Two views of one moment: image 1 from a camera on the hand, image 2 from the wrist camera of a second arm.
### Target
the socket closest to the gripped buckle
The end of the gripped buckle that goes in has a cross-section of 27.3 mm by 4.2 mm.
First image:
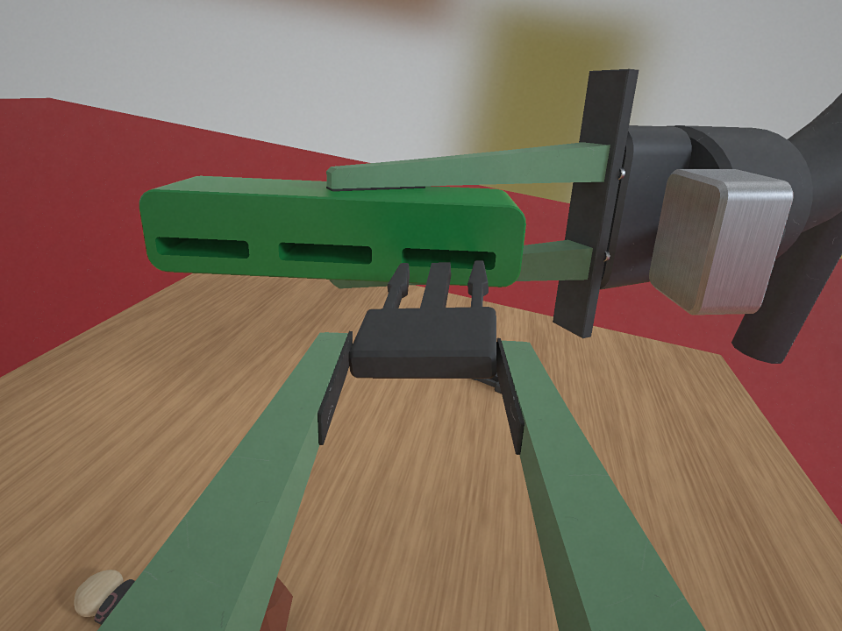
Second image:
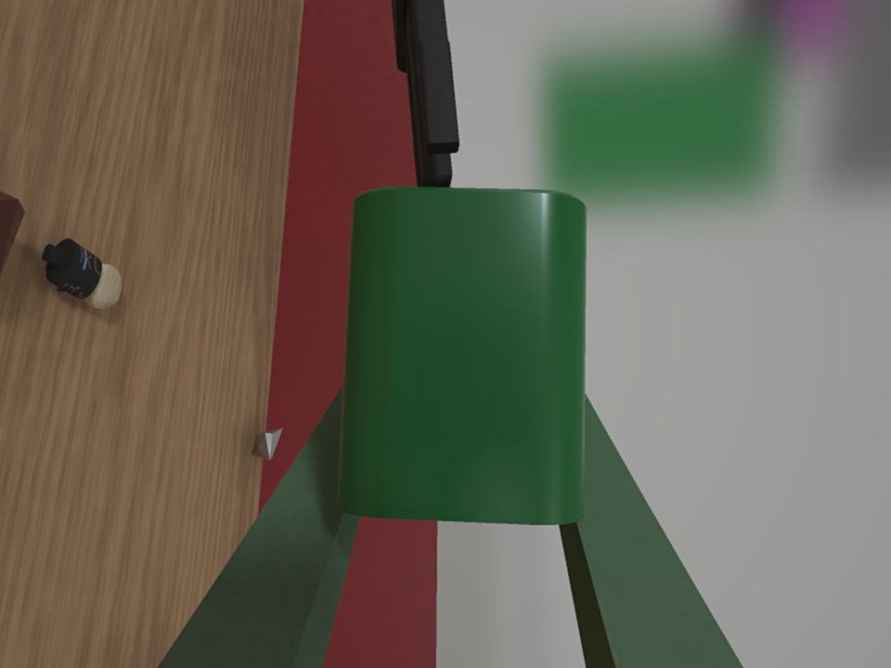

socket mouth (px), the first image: (448, 259)
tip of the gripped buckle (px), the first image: (441, 268)
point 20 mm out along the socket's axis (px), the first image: (450, 279)
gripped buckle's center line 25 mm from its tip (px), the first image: (432, 309)
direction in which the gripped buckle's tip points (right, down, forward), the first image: [0.12, -0.49, 0.86]
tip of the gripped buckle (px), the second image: (437, 187)
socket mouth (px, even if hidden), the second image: (437, 243)
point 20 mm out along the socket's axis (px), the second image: (442, 108)
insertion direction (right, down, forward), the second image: [-0.03, 0.99, -0.09]
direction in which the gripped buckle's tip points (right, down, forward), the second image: [0.10, 0.98, -0.19]
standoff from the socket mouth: 0.0090 m
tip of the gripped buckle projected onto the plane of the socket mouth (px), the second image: (435, 247)
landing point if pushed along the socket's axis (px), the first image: (441, 260)

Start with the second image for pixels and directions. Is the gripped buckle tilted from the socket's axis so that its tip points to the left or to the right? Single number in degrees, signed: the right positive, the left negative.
7

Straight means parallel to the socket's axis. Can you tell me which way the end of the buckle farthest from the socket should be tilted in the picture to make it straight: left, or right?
Right

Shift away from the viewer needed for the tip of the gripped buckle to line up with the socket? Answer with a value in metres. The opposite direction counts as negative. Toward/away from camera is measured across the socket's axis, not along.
-0.0022

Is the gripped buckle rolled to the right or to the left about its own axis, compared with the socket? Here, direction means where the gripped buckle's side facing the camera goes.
right

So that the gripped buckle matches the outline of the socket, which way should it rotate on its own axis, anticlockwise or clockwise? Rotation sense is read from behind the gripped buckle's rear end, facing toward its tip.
clockwise

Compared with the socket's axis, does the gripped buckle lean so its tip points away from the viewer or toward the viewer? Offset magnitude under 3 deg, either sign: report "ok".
toward

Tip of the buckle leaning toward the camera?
Yes

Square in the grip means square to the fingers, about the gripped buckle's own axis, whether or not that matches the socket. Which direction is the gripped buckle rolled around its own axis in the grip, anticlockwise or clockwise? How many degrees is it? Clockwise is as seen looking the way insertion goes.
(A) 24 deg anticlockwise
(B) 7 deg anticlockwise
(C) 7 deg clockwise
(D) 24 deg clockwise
B

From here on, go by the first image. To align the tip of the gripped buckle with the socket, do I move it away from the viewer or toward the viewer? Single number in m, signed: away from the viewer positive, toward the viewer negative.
-0.0002

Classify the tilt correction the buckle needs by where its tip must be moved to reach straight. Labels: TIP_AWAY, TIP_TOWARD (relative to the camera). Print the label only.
TIP_AWAY

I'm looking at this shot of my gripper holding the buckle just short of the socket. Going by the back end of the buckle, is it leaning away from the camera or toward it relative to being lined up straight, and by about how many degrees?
Away from the camera, 7°
